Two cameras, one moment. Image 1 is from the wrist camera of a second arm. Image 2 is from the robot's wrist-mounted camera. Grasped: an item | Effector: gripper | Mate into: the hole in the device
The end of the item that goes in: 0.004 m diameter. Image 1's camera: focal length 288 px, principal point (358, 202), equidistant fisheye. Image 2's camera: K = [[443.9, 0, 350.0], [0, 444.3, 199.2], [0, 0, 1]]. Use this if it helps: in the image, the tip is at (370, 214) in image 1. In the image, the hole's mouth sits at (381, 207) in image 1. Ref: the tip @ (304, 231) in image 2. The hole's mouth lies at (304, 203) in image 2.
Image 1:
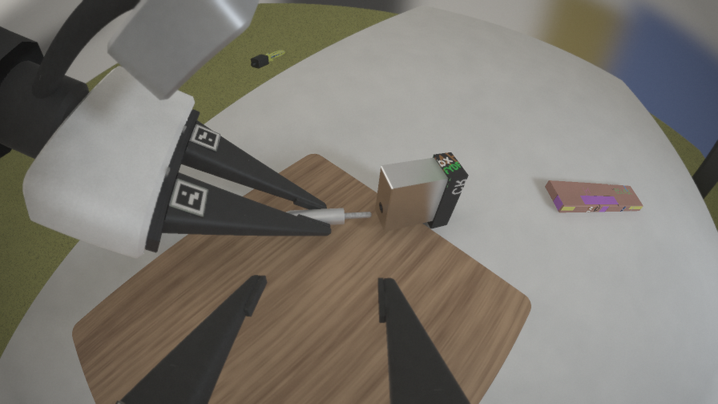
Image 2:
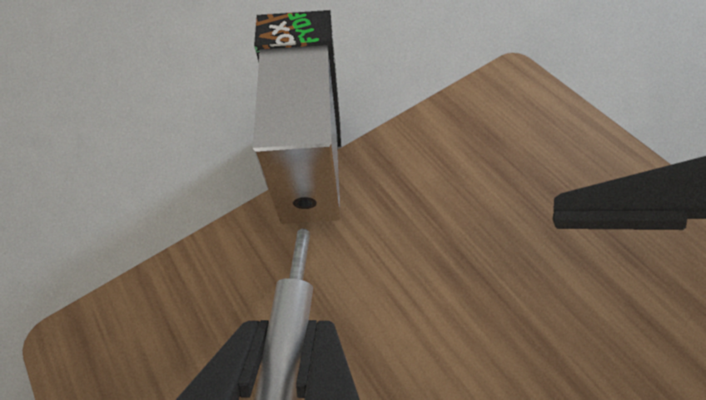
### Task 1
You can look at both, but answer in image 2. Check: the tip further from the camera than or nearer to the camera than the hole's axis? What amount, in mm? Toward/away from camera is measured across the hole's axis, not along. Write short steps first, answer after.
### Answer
Image 2: tip at (304, 231), hole at (304, 203)
Image 1: tip at (370, 214), hole at (381, 207)
Let g be the gap along the axis, d the offset away from image 2's camera, and s the offset to the right in image 2
s ≈ -0.2 mm
In image 2 it looks 8.6 mm out along the axis: 0.86 g + 0.5 d = 8.6
In image 1 it looks 3.2 mm across the axis (down is positive): 0.51 d + 0.86 s = 3.2
Solving: g = 6.2 mm, d = 6.6 mm
So: further, 6.6 mm
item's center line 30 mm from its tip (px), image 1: (325, 217)
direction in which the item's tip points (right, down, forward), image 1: [0.99, -0.04, 0.16]
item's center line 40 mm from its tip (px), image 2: (281, 365)
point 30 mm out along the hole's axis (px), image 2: (304, 300)
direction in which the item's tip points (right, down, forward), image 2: [0.09, -0.83, 0.54]
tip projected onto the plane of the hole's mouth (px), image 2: (304, 214)
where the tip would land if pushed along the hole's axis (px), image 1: (379, 212)

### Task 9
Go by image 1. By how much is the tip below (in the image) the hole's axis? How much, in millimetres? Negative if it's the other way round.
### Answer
3.2

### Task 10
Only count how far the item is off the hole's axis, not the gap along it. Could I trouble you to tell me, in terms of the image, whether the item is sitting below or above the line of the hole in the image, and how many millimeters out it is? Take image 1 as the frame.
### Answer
Below, 3.2 mm

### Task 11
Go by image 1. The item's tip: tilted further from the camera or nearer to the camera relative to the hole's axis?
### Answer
nearer

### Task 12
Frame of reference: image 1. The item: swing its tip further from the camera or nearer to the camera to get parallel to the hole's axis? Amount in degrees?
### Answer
further, 3 degrees
